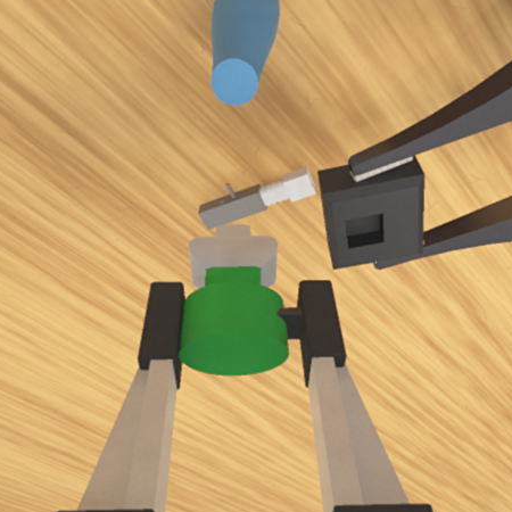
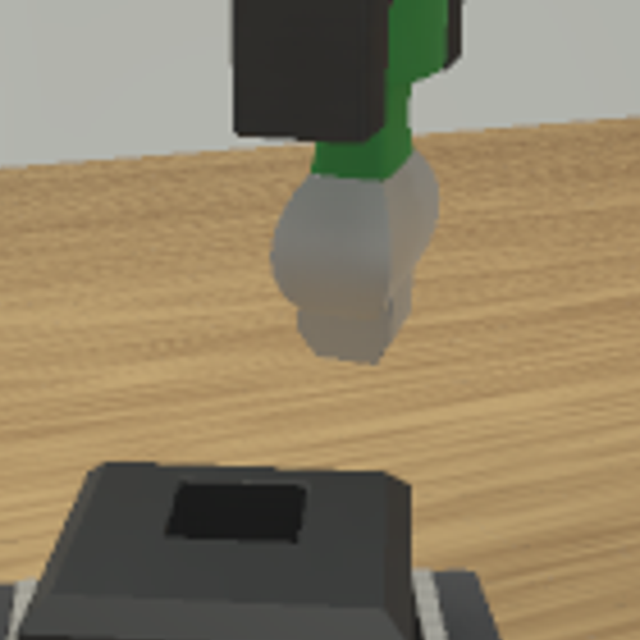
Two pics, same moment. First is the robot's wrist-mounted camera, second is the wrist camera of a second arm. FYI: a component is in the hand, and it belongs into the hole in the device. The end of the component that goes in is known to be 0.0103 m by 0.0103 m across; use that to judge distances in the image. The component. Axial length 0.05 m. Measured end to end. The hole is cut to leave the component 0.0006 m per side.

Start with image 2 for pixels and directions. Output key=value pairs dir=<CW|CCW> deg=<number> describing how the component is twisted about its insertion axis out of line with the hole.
dir=CW deg=12
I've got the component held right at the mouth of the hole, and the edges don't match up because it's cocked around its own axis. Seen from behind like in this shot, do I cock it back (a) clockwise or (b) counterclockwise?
b
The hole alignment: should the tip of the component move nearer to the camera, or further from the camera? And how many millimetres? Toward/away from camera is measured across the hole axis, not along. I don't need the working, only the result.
39.8 mm nearer
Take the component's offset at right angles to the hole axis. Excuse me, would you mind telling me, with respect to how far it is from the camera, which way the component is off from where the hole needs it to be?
Too far from the camera
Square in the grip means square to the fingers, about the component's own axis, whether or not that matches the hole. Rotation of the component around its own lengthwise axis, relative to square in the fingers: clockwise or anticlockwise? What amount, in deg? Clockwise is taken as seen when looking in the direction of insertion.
0 deg
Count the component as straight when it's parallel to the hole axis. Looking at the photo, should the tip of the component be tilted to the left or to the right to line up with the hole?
To the right.
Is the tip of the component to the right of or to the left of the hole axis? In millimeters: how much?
11.3 mm right
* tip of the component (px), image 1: (233, 233)
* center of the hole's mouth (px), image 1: (365, 231)
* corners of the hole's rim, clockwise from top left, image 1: (345, 220), (383, 213), (384, 242), (348, 249)
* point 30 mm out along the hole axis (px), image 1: (385, 298)
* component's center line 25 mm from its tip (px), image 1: (233, 286)
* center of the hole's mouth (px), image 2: (237, 509)
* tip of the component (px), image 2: (353, 350)
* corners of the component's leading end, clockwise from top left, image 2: (332, 336), (390, 344), (376, 365), (316, 356)
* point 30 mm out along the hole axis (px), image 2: (236, 177)
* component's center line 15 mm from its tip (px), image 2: (360, 221)
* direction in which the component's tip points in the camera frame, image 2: [-0.03, 0.96, 0.29]
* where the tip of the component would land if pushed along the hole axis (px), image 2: (353, 352)
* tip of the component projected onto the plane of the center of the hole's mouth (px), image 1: (233, 233)
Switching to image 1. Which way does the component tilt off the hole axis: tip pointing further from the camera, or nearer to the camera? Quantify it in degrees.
2 deg further
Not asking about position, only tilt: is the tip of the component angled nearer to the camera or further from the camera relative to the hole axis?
further
